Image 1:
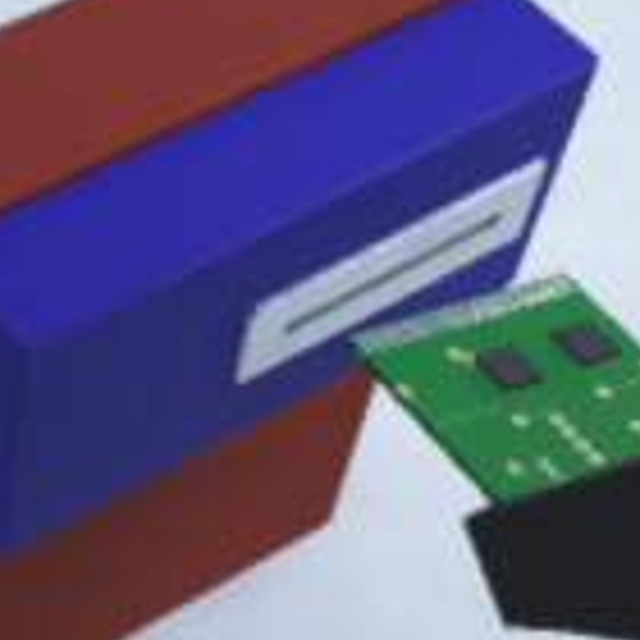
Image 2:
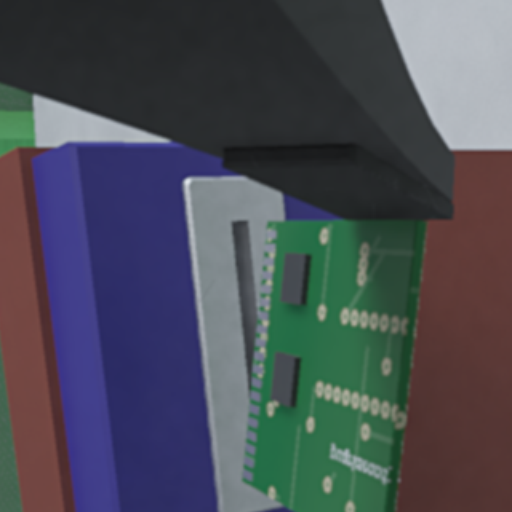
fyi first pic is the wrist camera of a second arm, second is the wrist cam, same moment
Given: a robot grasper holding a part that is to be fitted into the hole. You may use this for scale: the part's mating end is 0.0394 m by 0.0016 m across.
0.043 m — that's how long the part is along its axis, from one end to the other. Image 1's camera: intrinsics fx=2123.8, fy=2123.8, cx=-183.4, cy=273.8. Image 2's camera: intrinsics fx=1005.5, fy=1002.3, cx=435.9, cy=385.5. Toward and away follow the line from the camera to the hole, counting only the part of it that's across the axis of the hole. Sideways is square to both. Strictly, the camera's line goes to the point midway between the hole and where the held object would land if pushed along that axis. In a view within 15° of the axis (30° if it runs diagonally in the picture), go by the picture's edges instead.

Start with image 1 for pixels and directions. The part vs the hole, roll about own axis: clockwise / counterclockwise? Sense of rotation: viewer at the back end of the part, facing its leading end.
clockwise

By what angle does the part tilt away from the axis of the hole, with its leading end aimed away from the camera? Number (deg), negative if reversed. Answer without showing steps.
6

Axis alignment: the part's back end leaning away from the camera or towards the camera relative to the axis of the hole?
towards

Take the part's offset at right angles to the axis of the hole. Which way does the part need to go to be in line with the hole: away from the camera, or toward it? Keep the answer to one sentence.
It needs to go away from the camera.

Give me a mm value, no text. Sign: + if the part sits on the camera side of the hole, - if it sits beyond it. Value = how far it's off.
3.9
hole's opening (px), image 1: (393,273)
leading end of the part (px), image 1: (455,306)
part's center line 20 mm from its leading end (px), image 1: (551,402)
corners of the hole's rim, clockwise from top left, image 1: (285,324), (502,210), (497,224), (281,337)
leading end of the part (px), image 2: (258,352)
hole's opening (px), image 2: (252,346)
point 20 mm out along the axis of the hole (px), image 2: (313,348)
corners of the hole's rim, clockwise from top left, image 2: (230,220), (248,220), (273,468), (256,471)
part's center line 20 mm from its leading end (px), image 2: (316,368)
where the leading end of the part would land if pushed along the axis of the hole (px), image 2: (225,351)
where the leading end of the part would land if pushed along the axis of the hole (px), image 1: (399,252)
